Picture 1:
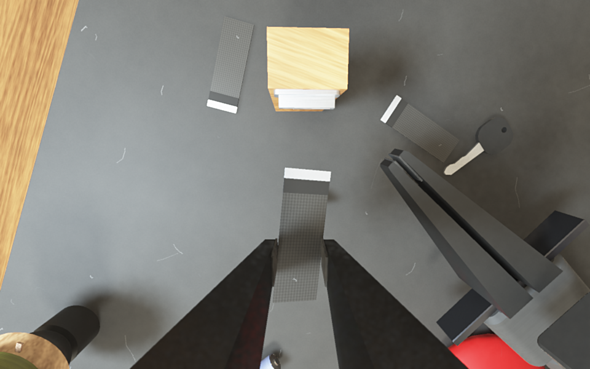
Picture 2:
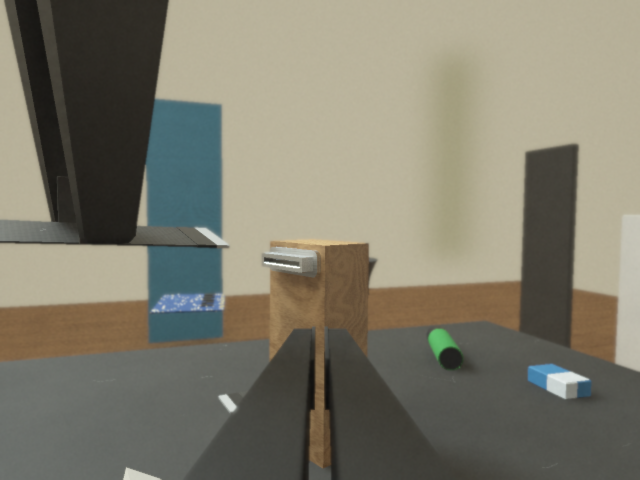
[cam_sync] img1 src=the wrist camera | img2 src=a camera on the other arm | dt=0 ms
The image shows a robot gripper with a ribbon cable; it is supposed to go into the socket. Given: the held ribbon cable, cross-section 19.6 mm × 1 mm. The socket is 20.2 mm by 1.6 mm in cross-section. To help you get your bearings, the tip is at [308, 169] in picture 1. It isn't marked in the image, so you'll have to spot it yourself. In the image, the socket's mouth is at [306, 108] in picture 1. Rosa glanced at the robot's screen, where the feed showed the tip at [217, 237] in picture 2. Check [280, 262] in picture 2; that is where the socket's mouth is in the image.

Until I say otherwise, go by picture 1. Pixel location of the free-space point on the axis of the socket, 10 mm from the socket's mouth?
[306, 132]
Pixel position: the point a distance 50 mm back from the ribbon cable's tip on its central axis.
[296, 285]
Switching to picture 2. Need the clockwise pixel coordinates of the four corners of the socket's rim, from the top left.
[264, 257], [298, 262], [298, 267], [264, 262]
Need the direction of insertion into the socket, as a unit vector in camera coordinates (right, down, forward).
[0.74, -0.03, 0.67]
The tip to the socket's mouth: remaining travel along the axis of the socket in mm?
25.5 mm
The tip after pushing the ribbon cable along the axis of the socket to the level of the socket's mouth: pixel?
[281, 235]
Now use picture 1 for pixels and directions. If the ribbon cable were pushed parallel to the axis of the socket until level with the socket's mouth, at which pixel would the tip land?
[308, 105]
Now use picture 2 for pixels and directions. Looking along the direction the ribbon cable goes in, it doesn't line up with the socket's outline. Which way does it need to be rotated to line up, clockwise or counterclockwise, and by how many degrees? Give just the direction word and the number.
counterclockwise 13.8
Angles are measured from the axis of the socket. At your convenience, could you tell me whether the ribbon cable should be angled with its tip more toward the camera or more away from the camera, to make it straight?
Away
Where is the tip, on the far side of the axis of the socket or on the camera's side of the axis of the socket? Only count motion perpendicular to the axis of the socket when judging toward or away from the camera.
Camera's side
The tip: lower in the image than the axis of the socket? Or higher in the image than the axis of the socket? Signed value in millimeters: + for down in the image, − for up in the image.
-9.4
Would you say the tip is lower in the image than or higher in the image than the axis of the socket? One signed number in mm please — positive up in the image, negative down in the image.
9.4
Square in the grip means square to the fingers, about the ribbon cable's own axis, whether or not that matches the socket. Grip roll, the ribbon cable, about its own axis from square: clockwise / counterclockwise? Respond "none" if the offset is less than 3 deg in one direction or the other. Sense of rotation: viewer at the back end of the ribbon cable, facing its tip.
Clockwise
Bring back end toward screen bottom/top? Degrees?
Toward screen bottom, 3.8°
